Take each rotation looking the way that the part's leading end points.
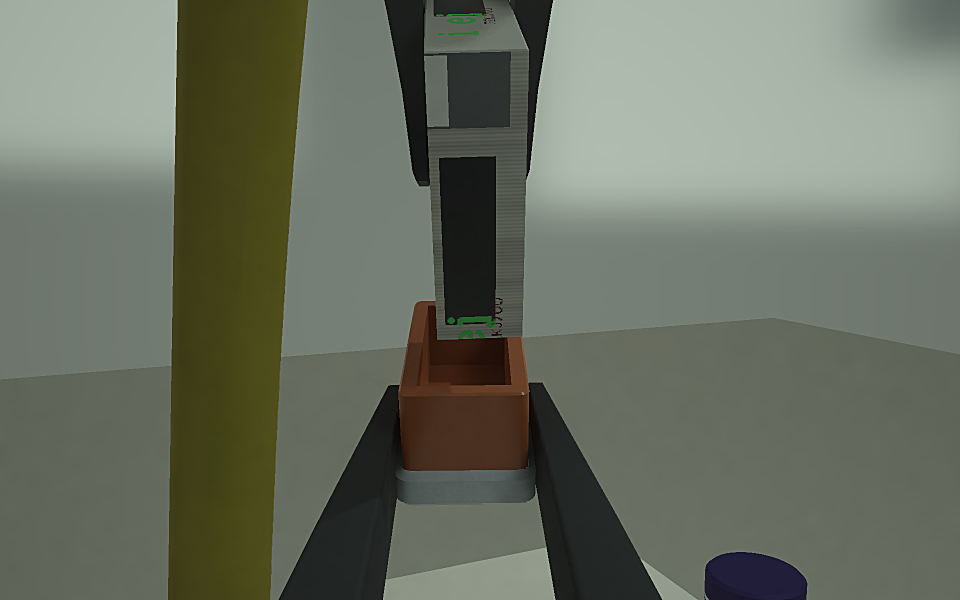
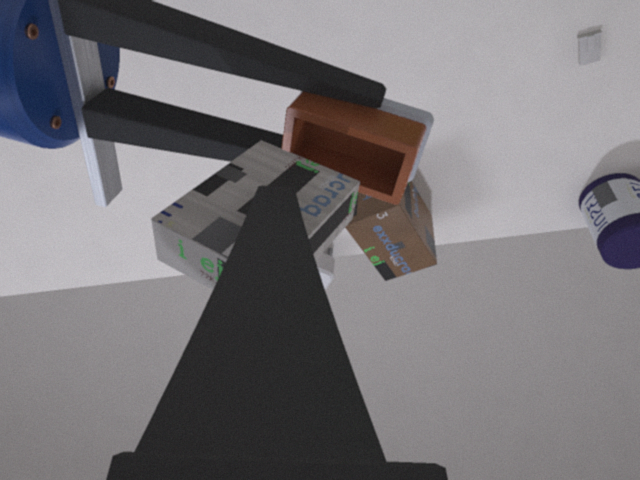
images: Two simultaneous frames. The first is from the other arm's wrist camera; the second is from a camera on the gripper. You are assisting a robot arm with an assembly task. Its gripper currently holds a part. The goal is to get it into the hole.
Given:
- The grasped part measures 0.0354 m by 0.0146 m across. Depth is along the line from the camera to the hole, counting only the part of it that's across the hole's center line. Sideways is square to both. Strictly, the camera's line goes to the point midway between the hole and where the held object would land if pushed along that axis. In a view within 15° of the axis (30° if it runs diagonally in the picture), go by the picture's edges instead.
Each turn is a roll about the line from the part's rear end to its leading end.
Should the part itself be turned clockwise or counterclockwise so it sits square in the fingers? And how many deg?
Clockwise, 2°
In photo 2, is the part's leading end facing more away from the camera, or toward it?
Away
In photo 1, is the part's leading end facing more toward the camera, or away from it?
Away
